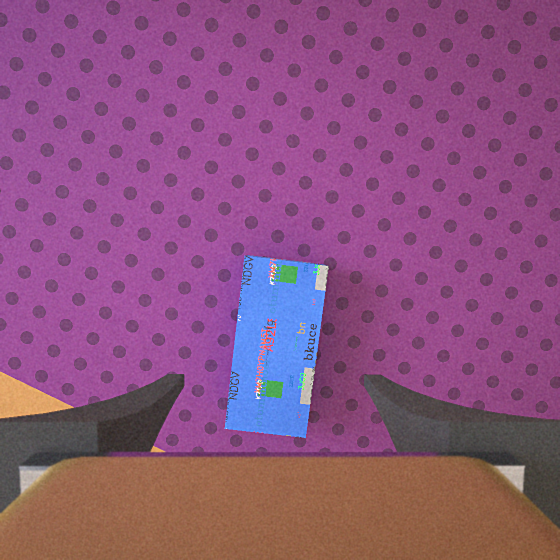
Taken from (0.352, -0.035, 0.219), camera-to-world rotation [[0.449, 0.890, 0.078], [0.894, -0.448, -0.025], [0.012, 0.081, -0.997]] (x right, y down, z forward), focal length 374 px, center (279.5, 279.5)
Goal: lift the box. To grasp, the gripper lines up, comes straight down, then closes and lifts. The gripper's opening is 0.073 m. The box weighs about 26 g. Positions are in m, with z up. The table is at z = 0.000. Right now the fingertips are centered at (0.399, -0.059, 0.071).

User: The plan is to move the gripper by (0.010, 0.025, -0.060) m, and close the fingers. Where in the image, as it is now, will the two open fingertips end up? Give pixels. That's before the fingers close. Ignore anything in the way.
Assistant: (257, 338) and (385, 339)

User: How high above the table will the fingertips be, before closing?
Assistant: 0.011 m

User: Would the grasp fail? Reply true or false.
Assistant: true

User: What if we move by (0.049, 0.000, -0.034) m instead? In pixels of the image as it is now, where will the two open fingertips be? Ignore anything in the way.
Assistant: (246, 441) and (390, 441)
